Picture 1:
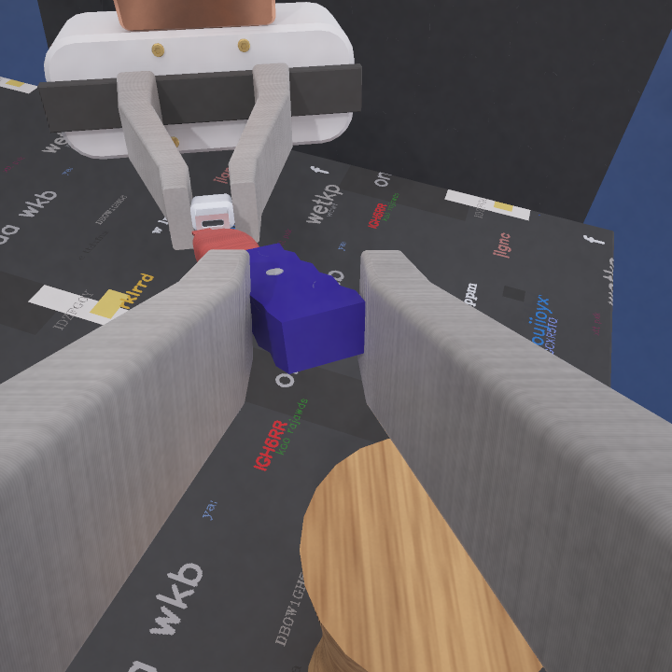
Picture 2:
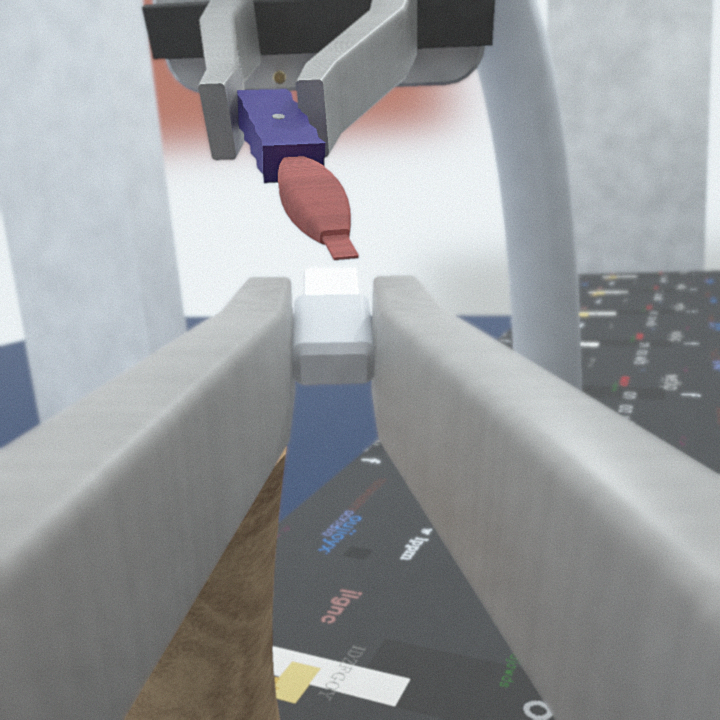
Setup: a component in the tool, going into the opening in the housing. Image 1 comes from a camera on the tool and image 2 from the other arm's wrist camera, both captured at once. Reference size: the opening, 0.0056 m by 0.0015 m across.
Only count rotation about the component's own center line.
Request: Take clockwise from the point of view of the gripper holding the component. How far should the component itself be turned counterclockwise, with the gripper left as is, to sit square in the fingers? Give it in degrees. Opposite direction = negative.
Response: -7
